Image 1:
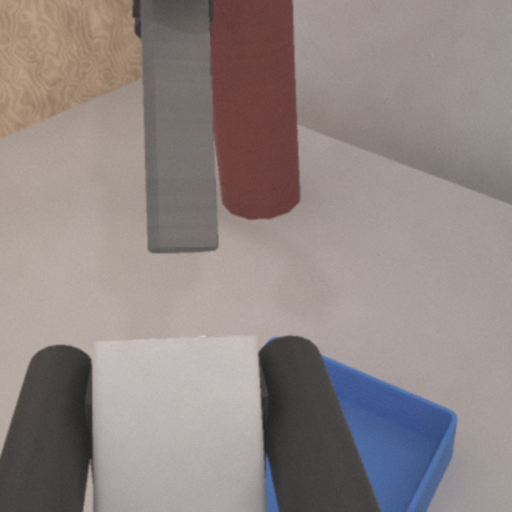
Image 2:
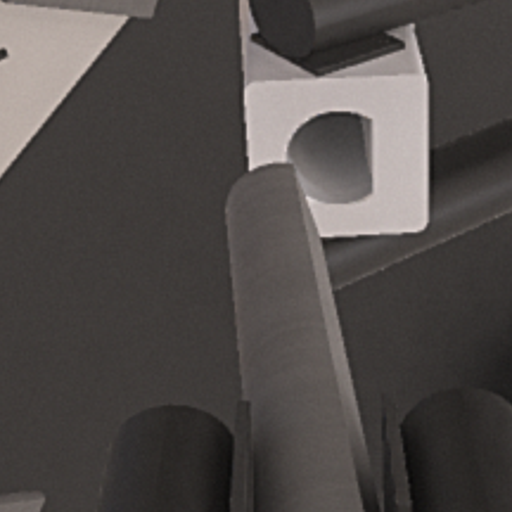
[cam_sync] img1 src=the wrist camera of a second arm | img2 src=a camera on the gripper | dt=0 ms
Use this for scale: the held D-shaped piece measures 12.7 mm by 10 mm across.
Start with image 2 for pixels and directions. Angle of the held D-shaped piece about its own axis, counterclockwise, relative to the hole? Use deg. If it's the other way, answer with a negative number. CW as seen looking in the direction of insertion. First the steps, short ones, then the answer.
Across its leading end, its midline runs from [243, 217] to [311, 194]
Matched to the hole, that would run from [241, 209] to [313, 202]
So it's rolled about 16° counterclockwise
Answer: 16

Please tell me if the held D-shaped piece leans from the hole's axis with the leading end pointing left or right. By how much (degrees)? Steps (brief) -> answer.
Leading end at [277, 206]
30 mm back along its center line: [302, 355]
If it were straight, that would be at [278, 357]
The difference has a component of 24.5 px right
At about 9.98 px/mm, that's 24.5 / 9.98 = 2.5 mm
Its rear end leans asin(2.5 / 30) = 5° that way, so its leading end points left
Answer: left, 5°

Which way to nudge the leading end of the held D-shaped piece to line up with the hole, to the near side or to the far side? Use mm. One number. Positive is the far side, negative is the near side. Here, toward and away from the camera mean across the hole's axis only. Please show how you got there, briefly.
Image 2: leading end at [277, 206], hole at [338, 159]
Image 1: leading end at [183, 251], hole at [174, 338]
Let g be the gap along the axis, d the offset away from image 2's camera, and s the offset to the right in image 2
s ≈ -8.1 mm
In image 2 it looks 4.9 mm out along the axis: 0.47 g + 0.88 d + 0.05 s = 4.9
In image 1 it looks 15.0 mm out along the axis: 1.0 g = 15.0
Solving: g = 15.0 mm, d = -2.0 mm
Answer: 2.0

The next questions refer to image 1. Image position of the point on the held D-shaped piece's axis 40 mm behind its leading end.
[175, 35]

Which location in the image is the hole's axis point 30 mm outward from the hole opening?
[168, 158]

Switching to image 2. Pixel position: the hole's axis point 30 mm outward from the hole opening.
[351, 285]

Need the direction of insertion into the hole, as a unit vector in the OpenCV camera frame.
[-0.08, -0.44, 0.89]

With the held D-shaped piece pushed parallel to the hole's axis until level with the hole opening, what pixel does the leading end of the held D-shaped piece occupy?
[277, 148]

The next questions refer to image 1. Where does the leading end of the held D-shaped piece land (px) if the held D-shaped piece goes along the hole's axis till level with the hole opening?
[186, 337]

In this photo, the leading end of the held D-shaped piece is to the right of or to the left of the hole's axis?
right

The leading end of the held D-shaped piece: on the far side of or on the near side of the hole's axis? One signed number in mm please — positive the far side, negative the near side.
8.1

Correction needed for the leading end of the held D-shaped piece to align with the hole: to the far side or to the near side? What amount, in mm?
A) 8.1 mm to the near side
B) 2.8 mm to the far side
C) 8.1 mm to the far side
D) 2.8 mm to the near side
A
